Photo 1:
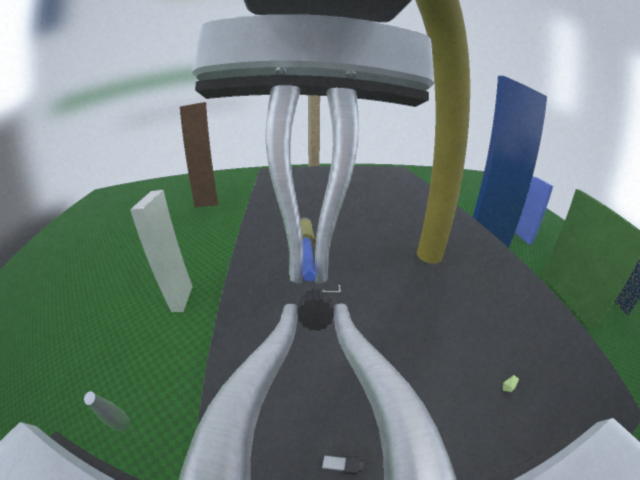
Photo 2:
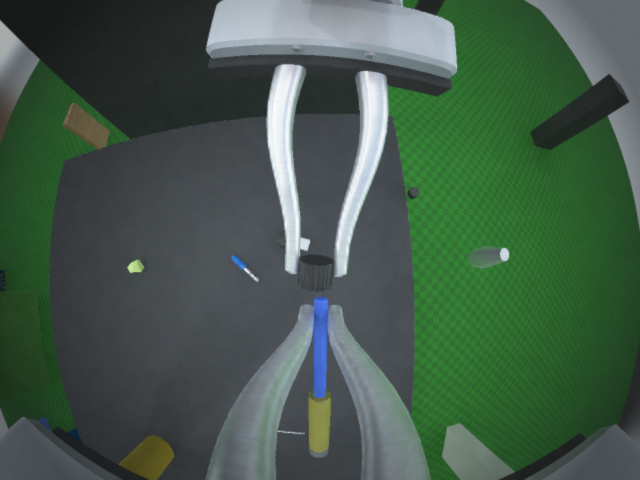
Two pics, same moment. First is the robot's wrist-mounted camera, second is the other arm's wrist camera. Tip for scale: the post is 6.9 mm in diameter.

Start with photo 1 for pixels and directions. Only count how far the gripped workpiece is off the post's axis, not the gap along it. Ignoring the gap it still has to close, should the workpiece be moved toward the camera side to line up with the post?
Yes
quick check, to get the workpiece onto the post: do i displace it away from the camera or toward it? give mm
toward the camera, 16.3 mm
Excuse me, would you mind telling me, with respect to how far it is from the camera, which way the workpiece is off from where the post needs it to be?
Too far from the camera
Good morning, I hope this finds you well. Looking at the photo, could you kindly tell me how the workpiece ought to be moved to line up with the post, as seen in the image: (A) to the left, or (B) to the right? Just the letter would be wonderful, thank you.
A
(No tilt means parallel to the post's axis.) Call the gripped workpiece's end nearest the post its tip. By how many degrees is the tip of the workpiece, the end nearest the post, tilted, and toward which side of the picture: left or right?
3° to the right
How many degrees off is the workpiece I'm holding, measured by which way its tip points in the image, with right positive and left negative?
3°
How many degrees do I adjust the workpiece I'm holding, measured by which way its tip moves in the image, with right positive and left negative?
-3°
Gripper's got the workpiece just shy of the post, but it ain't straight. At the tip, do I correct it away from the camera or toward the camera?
Toward
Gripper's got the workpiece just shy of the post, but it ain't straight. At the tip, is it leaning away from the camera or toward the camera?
Away
